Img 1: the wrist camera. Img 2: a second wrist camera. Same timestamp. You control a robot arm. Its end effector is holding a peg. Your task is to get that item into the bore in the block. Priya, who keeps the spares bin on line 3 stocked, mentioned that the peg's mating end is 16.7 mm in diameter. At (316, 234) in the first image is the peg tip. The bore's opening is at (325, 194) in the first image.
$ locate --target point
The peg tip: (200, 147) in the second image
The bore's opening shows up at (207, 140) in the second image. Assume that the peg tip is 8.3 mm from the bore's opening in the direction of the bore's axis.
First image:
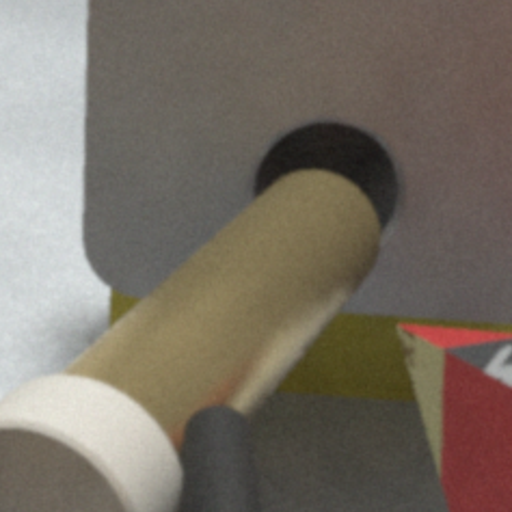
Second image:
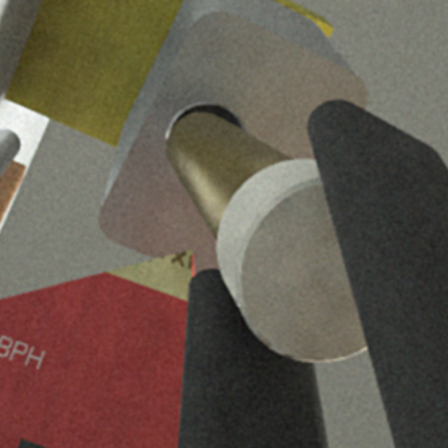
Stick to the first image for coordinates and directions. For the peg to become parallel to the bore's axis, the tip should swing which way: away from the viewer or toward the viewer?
toward
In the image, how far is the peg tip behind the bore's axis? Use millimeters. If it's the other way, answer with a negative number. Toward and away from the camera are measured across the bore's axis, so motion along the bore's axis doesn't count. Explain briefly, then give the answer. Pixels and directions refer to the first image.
The first image: tip at (316, 234), bore at (325, 194)
The second image: tip at (200, 147), bore at (207, 140)
Let g be the gap along the axis, d the offset away from the first image's camera, and s the offset to the right in the first image
s ≈ -1.4 mm
In the first image it looks 4.9 mm out along the axis: 0.34 g + 0.94 d + 0.01 s = 4.9
In the second image it looks 1.6 mm out along the axis: 0.42 g - 0.33 d + 0.84 s = 1.6
Solving: g = 8.3 mm, d = 2.2 mm
Answer: +2.2
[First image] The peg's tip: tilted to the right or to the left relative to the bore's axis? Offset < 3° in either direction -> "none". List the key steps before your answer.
Tip at (316, 234)
50 mm back along its center line: (165, 391)
If it were straight, that would be at (323, 423)
The difference has a component of 157.2 px to the left
At about 10.11 px/mm, that's 157.2 / 10.11 = 15.5 mm
Its back end leans asin(15.5 / 50) = 18° that way, so its tip points to the right
Answer: right
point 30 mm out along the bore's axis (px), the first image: (330, 287)
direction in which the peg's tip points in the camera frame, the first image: [0.39, -0.43, 0.82]
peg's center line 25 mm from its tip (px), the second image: (222, 168)
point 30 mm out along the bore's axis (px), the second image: (210, 202)
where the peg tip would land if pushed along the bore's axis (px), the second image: (200, 132)
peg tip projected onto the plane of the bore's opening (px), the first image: (315, 211)
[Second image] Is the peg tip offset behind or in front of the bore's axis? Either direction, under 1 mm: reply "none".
in front
